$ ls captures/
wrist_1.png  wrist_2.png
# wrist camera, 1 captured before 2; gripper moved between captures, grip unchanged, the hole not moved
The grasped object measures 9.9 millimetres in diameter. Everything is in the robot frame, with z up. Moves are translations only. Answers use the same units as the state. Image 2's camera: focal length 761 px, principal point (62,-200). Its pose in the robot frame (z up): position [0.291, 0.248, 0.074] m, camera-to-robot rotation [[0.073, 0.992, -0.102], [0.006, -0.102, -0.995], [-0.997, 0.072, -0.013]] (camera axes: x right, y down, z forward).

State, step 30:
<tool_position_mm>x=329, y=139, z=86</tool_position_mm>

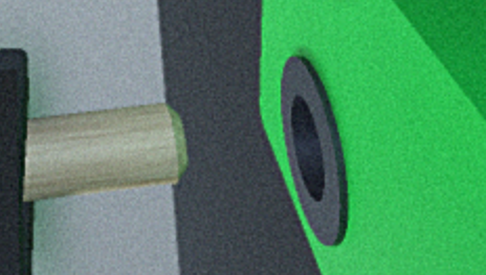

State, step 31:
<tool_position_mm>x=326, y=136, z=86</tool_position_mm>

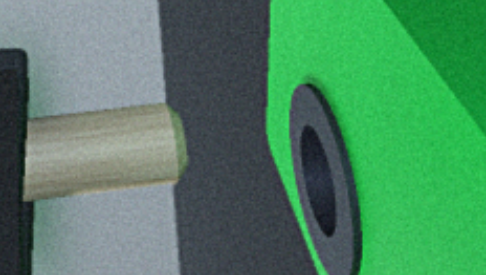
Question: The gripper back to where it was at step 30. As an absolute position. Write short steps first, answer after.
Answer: Now at x=326, y=136, z=86
Move by x=3, y=3, z=0
x: 326 + 3 = 329
y: 136 + 3 = 139
z: 86 + 0 = 86
Final answer: x=329, y=139, z=86
